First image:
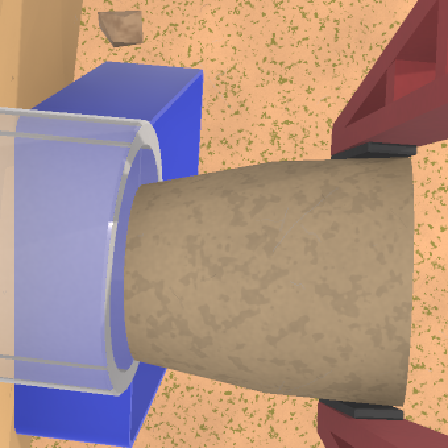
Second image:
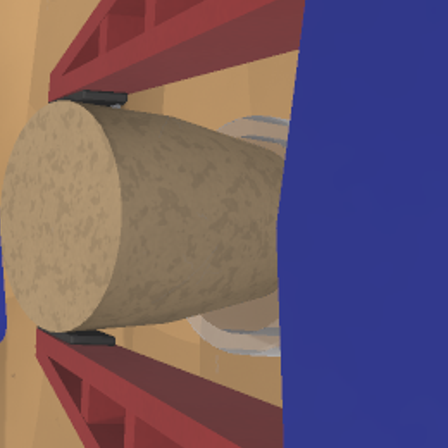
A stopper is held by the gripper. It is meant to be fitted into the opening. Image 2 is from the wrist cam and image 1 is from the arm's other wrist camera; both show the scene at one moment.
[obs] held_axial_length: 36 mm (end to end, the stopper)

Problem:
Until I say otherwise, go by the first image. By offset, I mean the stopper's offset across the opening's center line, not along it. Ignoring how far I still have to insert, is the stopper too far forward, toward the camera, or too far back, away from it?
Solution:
It's too far forward.
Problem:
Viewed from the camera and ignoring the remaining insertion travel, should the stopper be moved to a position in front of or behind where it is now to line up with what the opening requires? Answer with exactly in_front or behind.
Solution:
behind
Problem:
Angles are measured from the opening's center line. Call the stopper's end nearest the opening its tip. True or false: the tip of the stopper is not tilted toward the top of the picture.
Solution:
True
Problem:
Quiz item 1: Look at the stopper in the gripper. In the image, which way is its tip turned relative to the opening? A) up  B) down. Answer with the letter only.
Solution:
B
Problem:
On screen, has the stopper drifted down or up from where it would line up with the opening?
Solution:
Down
